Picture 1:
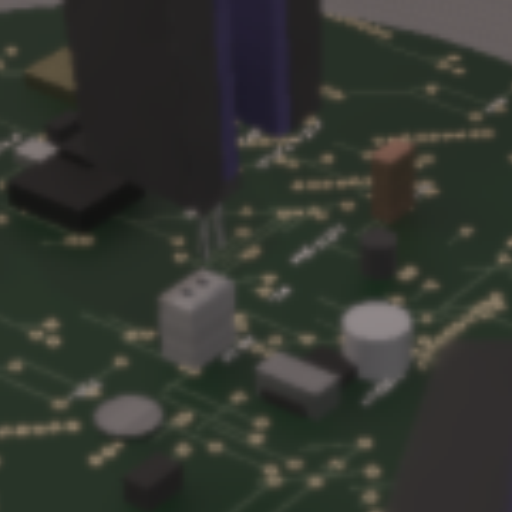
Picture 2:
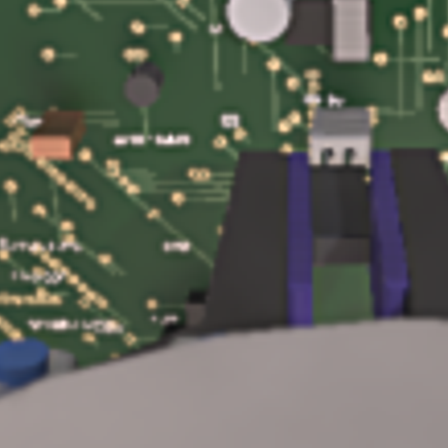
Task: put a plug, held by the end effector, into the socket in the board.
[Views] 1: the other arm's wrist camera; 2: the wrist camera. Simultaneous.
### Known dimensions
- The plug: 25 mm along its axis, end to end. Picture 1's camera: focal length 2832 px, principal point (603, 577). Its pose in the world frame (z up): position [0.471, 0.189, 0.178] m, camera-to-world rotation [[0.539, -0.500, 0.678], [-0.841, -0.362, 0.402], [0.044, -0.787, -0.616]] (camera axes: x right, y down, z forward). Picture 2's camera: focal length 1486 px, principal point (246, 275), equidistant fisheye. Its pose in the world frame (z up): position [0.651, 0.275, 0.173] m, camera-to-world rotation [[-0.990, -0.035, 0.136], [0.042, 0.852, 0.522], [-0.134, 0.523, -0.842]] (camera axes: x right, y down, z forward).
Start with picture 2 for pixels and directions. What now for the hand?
Swing the plug's tail end 5 degrees left and 5 degrees farther from the camera, pivoting on its tip. Shift the plug 2.5 mm farther from the camera. Then slide it straight in.
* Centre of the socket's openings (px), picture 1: (196, 286)
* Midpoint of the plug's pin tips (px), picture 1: (212, 250)
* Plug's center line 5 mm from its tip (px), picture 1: (210, 212)
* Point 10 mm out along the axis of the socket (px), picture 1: (192, 203)
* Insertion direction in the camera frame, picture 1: [-0.04, 0.79, 0.62]
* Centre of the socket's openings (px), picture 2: (338, 153)
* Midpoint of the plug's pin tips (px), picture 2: (335, 154)
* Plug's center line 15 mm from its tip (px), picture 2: (339, 209)
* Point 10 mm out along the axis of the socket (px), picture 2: (331, 193)
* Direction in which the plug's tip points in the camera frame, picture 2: [0.03, -0.46, 0.89]
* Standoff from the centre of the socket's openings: 5.3 mm
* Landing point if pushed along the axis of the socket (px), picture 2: (339, 134)
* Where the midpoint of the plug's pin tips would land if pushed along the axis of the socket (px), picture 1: (214, 294)

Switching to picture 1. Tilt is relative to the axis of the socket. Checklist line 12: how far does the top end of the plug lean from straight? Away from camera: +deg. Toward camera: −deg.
-8°

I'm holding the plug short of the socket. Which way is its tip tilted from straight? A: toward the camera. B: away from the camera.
B
